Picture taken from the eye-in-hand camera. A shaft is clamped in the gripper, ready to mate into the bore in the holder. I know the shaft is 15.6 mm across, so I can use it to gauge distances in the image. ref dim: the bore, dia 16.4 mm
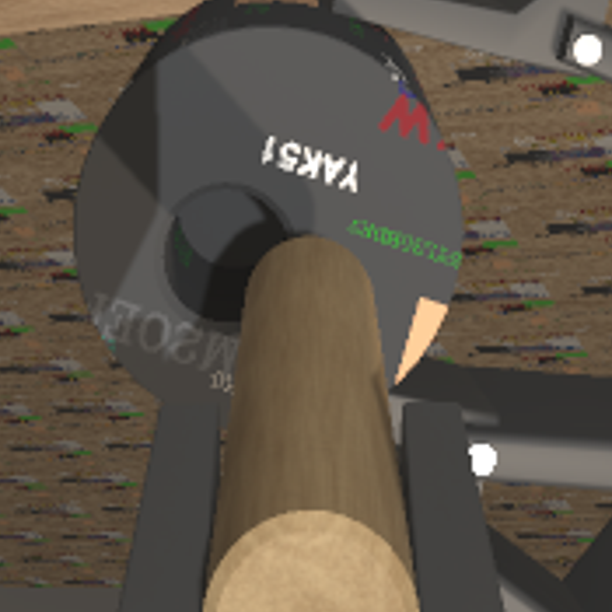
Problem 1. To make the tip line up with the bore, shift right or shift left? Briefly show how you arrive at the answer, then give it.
Tip at [309, 301], bore at [226, 258]
Gap along the axis ≈ 10.1 mm
Pushed straight in, it lands at [309, 275]
Its miss has a component of 84.4 px right
Scale that way ≈ 7.82 px/mm
Offset = 84.4 / 7.82 = 10.8 mm
So: Left

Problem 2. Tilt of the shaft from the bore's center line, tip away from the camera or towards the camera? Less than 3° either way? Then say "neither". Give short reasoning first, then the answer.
If it were straight, the shaft would be seen about 18° from end-on
It's seen about 17° from end-on
Its tail end leans 18 - 17 = 1° towards the camera, so its tip points away from the camera
So: neither

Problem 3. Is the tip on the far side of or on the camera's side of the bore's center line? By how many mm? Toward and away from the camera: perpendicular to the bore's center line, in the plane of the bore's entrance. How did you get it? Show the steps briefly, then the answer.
Tip at [309, 301], bore at [226, 258]
Gap along the axis ≈ 10.1 mm
Pushed straight in, it lands at [309, 275]
Its miss has a component of 9.0 px away from the camera
Scale that way ≈ 8.2 px/mm
Offset = 9.0 / 8.2 = 1.1 mm
So: 1.1 mm to the far side
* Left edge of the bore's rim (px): [162, 252]
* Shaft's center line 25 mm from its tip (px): [310, 378]
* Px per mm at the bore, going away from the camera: 8.2
